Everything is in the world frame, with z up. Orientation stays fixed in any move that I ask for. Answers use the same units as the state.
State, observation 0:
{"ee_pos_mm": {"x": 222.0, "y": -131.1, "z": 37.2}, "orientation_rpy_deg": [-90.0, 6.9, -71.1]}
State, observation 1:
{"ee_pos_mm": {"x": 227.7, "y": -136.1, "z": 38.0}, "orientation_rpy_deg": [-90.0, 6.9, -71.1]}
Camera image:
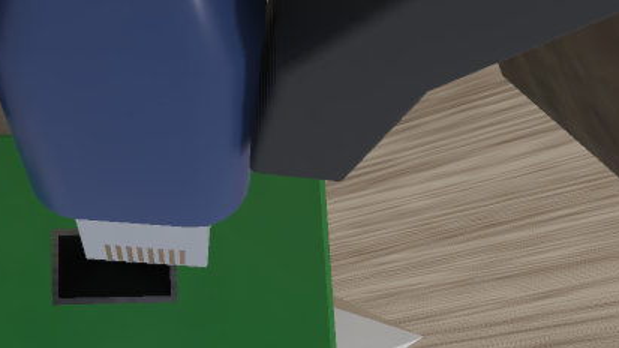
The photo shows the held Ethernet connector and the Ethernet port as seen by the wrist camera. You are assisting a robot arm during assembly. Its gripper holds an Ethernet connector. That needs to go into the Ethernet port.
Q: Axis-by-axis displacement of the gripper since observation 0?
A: {"x": 5.7, "y": -5.0, "z": 0.8}
